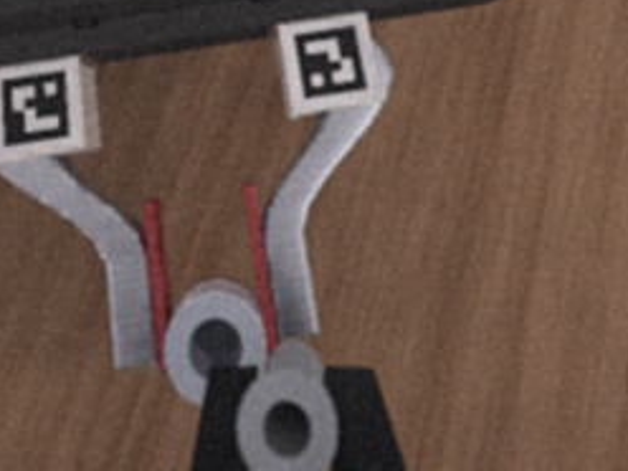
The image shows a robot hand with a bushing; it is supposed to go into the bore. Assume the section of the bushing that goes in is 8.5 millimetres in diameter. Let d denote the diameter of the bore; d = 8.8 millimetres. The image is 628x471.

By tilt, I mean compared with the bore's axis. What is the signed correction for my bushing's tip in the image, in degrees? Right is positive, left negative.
-6°
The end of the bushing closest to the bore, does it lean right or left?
It leans right.
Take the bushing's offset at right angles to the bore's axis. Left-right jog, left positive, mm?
12.1 mm
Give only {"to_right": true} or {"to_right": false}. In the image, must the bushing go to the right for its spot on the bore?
{"to_right": false}
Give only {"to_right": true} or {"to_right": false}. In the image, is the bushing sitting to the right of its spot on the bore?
{"to_right": true}
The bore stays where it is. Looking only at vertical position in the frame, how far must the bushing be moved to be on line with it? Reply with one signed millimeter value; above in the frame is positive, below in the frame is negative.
+1.4 mm
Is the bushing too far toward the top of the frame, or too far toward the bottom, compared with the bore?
Too far toward the bottom
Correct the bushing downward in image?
No
